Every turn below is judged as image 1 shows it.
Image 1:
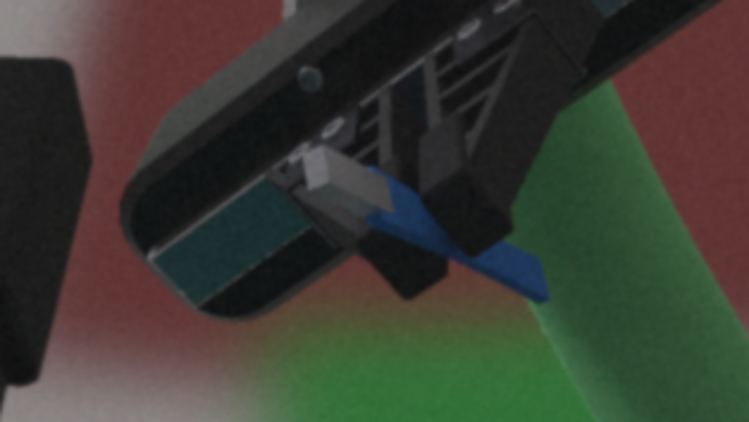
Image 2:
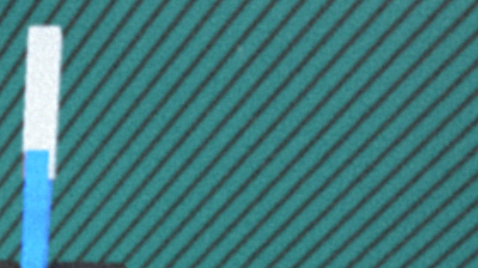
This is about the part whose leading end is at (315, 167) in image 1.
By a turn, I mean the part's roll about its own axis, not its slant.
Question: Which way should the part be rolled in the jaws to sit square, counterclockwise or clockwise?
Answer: Counterclockwise
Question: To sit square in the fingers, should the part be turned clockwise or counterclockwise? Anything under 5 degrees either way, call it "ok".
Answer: Counterclockwise
